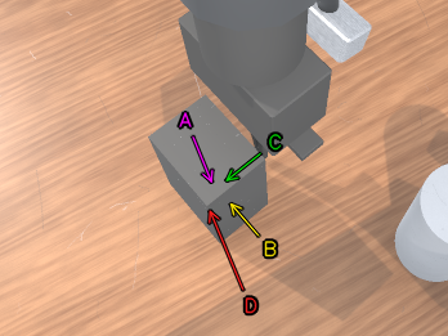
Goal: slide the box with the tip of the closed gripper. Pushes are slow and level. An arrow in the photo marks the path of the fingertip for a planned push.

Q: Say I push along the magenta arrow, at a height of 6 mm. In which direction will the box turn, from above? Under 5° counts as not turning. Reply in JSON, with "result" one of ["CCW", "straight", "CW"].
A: {"result": "straight"}
